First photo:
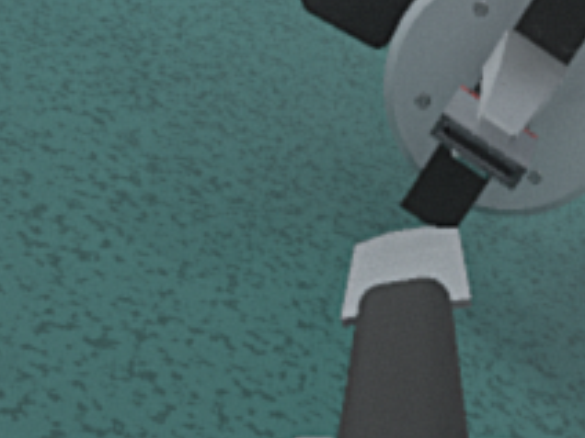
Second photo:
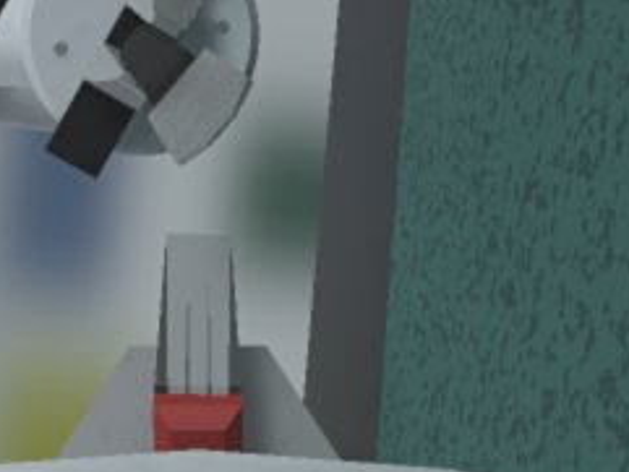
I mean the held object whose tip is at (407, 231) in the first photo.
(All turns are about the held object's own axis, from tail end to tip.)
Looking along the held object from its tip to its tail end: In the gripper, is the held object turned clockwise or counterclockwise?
Clockwise
